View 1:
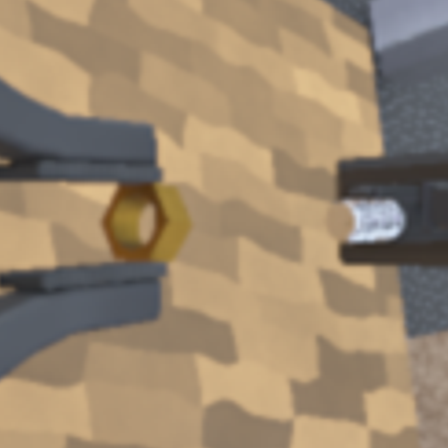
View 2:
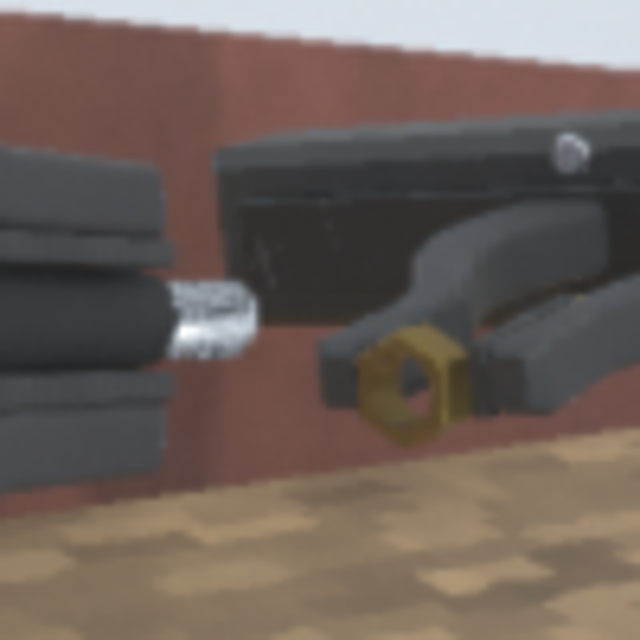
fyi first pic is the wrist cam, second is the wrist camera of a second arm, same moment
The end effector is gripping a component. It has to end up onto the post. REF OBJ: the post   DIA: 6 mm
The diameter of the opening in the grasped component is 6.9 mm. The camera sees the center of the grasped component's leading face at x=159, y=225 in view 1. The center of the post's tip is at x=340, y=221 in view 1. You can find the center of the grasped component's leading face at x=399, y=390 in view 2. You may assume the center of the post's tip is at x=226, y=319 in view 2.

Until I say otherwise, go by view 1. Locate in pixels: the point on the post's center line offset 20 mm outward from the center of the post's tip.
x=247, y=224
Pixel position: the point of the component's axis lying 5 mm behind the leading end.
x=133, y=221
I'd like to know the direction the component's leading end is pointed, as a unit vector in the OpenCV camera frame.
[0.62, 0.12, 0.78]
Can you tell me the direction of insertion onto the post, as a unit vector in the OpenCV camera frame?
[0.70, -0.01, 0.71]
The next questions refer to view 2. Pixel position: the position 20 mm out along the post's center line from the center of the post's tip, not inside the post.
x=347, y=319
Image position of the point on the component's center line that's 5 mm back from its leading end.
x=428, y=383
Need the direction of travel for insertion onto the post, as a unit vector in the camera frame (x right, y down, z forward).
[-0.54, 0.00, -0.84]
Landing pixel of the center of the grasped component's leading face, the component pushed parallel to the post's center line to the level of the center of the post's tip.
x=228, y=402
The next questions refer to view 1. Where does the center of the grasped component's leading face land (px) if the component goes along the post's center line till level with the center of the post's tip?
x=304, y=220
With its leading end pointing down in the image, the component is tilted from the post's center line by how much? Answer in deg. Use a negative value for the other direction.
7.2
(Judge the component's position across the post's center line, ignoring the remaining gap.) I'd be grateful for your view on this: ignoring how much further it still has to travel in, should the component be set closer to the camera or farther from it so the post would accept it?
closer
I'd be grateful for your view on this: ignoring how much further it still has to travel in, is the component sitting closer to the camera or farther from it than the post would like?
farther
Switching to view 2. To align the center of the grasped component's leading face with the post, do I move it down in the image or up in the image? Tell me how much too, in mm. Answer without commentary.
up, 6.5 mm
